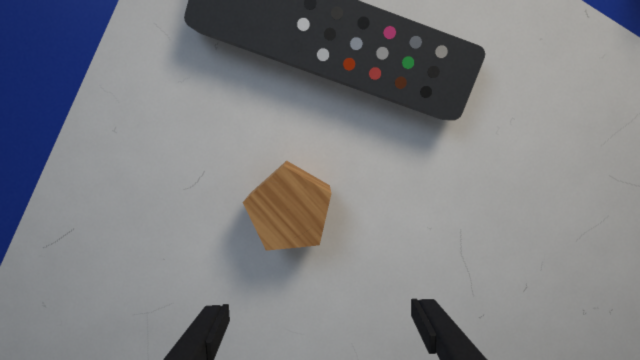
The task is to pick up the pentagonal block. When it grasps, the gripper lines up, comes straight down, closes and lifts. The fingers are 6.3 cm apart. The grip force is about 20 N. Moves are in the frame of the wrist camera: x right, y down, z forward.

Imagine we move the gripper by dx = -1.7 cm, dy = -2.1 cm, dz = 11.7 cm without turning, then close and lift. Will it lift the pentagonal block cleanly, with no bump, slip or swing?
Yes.

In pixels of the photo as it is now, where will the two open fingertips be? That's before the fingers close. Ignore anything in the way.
(244, 218) and (342, 215)
